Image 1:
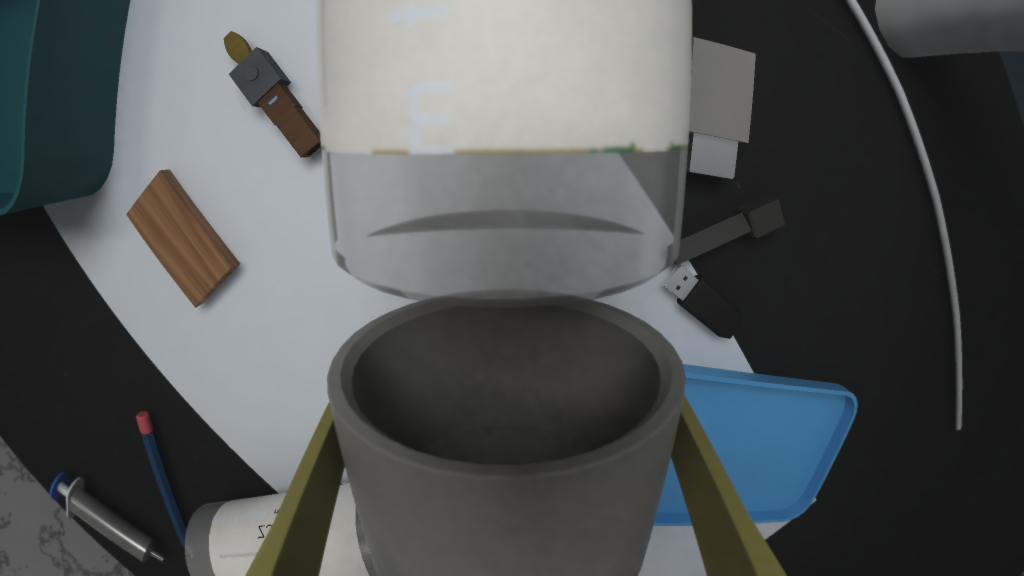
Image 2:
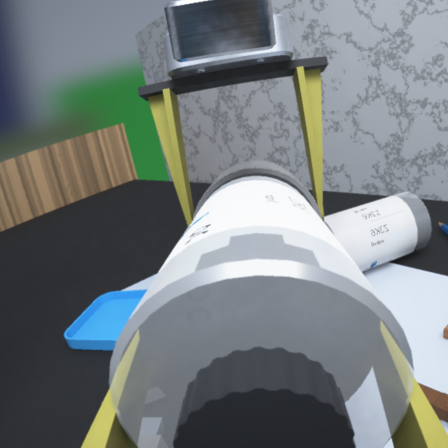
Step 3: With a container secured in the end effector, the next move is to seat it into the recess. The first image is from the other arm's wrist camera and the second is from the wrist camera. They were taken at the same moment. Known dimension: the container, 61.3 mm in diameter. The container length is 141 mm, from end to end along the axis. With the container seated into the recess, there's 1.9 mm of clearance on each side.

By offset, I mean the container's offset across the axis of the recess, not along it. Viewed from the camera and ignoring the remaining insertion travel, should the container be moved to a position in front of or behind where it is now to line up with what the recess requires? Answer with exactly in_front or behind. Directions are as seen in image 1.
behind
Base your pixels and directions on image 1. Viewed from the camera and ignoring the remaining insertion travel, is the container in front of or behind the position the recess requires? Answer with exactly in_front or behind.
in_front
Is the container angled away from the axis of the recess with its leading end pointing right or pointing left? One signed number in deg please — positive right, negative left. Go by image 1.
0.0
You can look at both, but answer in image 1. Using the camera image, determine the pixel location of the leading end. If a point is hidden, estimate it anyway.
(505, 243)
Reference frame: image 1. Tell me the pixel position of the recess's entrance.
(505, 354)
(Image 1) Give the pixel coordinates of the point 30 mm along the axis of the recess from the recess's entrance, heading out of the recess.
(504, 213)
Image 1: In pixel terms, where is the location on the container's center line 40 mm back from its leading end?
(504, 17)
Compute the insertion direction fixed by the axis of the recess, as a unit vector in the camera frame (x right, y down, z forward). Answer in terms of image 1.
[0.00, 0.93, 0.37]
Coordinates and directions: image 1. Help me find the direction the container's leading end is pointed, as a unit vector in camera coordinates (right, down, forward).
[0.00, 0.93, 0.37]
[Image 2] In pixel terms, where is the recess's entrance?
(257, 234)
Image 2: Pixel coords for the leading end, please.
(256, 237)
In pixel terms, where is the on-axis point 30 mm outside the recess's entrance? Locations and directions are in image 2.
(258, 249)
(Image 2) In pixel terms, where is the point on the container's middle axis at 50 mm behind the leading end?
(257, 272)
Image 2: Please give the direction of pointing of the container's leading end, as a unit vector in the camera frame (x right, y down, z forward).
[-0.02, -0.22, 0.98]
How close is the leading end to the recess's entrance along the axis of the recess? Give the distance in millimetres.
25.6 mm
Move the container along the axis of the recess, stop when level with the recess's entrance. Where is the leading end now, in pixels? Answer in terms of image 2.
(255, 225)
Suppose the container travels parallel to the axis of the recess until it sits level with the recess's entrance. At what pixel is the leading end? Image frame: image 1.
(506, 366)
